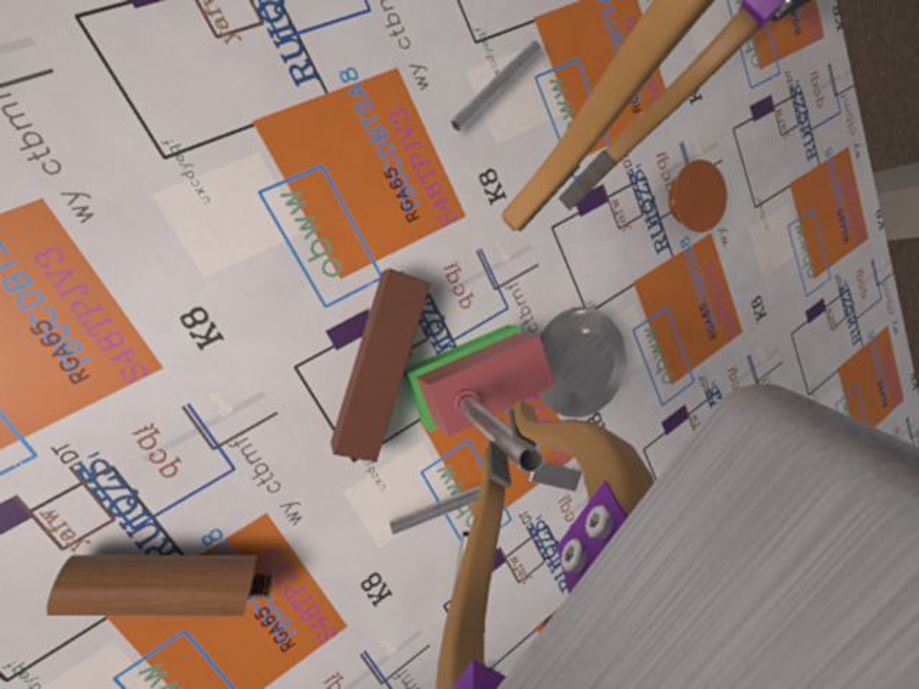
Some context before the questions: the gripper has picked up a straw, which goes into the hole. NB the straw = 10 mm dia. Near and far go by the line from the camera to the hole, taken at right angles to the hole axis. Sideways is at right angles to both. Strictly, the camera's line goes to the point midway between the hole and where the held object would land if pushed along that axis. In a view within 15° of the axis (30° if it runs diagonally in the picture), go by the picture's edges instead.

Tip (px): (467, 404)
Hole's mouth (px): (467, 403)
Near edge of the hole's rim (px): (460, 399)
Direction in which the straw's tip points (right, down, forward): [-0.24, -0.09, 0.97]
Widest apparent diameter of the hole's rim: 19 px
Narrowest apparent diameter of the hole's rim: 17 px
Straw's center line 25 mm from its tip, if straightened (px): (485, 415)
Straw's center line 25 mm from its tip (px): (480, 415)
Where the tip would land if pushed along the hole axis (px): (456, 398)
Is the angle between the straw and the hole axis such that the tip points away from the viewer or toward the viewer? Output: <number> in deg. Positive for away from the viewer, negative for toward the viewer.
+5.6
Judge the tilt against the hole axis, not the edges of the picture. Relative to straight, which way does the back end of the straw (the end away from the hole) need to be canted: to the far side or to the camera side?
Far side
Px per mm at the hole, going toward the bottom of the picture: 1.6
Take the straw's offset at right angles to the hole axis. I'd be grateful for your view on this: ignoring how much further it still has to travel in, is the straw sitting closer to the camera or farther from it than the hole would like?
closer
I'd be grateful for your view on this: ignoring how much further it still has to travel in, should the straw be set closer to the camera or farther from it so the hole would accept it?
farther
